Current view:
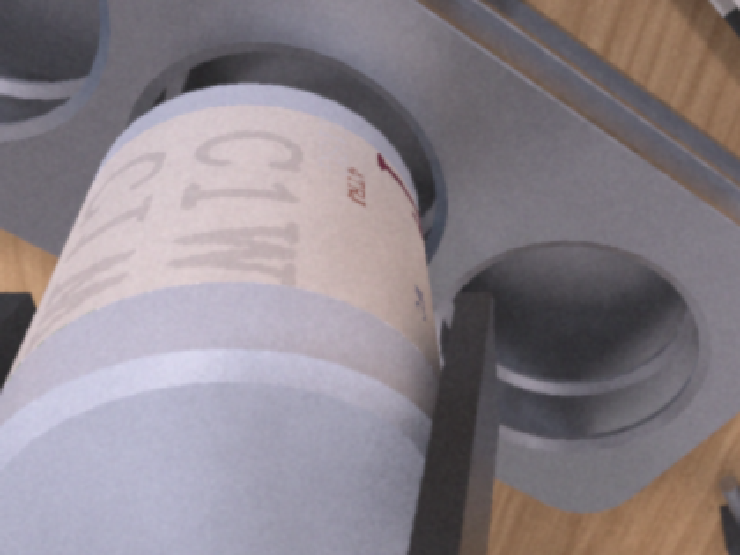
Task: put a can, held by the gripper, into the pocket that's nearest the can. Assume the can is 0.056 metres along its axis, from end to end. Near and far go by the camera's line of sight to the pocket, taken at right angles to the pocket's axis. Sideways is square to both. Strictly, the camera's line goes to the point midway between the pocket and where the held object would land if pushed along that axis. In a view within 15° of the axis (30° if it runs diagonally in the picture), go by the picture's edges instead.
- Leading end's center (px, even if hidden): (264, 214)
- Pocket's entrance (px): (287, 192)
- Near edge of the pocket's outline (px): (352, 81)
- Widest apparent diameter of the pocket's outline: 308 px
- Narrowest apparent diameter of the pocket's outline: 238 px
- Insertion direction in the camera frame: [0.02, -0.54, 0.84]
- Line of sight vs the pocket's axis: 37 deg
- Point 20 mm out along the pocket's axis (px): (244, 269)
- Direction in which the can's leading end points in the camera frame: [-0.22, -0.55, 0.81]
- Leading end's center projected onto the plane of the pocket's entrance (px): (277, 192)
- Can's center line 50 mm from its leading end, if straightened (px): (107, 483)
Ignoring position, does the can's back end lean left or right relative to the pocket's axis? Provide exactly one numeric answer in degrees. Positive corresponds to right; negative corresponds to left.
13
